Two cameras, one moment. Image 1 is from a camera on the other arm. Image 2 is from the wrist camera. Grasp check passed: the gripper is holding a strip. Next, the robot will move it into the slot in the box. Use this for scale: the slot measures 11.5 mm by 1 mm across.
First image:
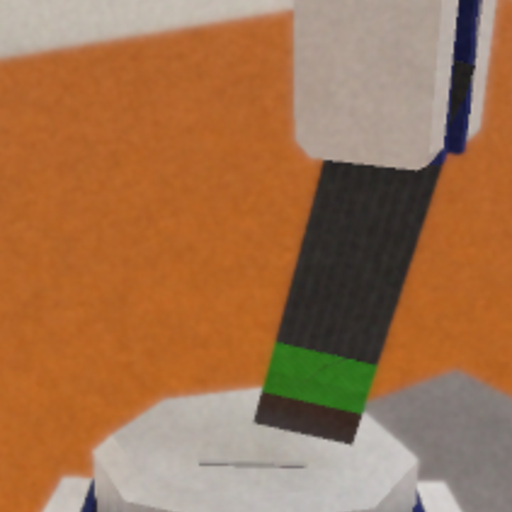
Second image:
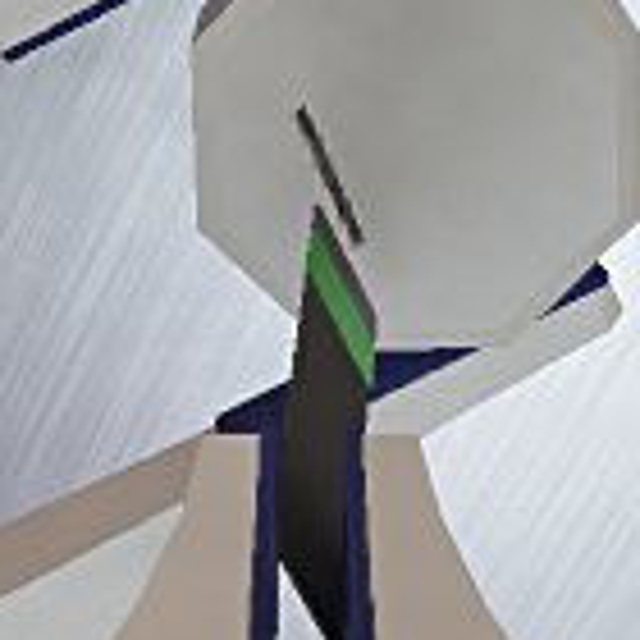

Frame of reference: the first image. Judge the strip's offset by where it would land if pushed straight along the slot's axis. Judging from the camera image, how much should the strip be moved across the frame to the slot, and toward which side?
5 mm toward the left
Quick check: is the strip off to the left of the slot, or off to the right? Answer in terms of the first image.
It's off to the right.
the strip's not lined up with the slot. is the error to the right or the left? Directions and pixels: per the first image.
to the right
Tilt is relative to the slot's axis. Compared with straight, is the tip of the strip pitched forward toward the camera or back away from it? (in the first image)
The tip is pitched back away from the camera.
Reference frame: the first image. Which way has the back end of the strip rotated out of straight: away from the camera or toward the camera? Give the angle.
Toward the camera, 11°
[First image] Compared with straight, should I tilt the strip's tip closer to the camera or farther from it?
Closer to the camera.
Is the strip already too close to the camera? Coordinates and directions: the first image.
Yes
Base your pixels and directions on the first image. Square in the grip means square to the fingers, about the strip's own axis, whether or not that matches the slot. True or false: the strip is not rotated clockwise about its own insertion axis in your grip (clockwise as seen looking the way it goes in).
True
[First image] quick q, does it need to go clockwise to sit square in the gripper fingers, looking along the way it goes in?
yes
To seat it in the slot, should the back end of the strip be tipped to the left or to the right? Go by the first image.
left
